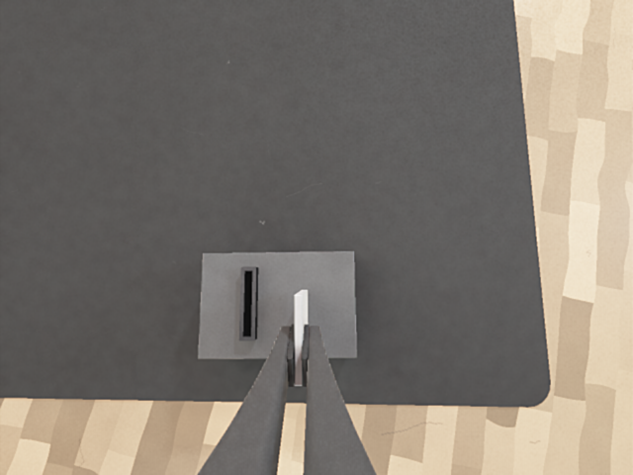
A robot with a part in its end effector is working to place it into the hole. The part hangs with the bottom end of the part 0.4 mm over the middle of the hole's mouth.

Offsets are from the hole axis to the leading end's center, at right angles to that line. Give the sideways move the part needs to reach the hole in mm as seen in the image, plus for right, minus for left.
-22.2 mm
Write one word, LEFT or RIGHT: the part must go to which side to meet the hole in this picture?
LEFT
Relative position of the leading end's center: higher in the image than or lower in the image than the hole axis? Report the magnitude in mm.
6.9 mm lower
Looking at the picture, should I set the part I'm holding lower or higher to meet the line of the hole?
higher
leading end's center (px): [305, 321]
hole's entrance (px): [247, 303]
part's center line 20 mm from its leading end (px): [301, 331]
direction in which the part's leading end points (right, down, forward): [0.00, 0.13, 0.99]
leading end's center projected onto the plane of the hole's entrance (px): [305, 321]
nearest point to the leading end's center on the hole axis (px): [247, 303]
